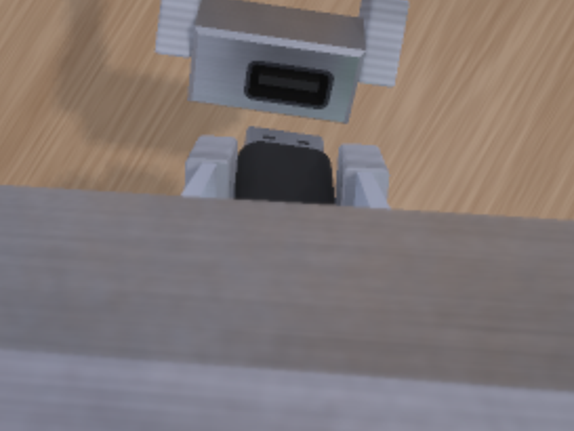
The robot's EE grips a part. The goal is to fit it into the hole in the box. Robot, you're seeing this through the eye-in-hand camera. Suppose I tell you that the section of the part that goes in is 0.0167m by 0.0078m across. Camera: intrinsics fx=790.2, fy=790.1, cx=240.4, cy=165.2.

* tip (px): (282, 144)
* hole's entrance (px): (288, 85)
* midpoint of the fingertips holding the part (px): (285, 186)
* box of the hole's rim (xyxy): [247, 63, 330, 106]
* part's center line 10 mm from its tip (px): (283, 174)
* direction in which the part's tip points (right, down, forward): [0.02, -0.63, 0.78]
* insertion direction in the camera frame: [0.08, -0.62, 0.78]
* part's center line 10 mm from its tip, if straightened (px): (280, 173)
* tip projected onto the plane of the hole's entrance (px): (284, 116)
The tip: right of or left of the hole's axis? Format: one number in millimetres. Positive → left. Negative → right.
0.4
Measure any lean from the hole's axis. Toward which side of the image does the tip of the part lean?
Left
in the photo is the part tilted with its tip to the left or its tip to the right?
left
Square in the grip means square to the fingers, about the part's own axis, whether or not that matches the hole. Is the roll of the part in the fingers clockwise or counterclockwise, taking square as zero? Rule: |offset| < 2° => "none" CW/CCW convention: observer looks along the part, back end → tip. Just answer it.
clockwise
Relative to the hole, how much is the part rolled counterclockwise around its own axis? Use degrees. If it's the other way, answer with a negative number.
-3
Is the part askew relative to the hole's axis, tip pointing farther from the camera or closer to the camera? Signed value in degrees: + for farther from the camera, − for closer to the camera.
-1
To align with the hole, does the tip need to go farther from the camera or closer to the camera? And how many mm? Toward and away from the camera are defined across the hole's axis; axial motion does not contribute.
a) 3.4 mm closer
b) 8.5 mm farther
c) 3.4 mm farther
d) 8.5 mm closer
d
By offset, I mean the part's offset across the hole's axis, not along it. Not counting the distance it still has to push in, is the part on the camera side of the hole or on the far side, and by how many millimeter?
On the far side, 8.5 mm.
